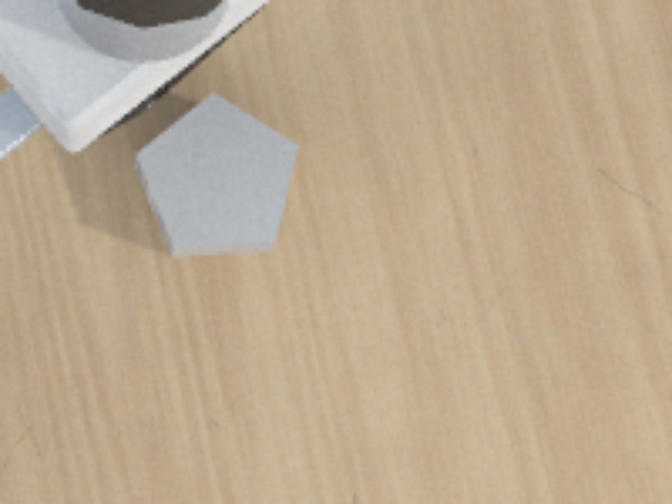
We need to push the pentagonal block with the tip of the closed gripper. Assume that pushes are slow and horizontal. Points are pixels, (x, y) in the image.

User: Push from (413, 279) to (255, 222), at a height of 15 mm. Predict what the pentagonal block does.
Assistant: It slides, and turns clockwise by about 20° (seen from above).
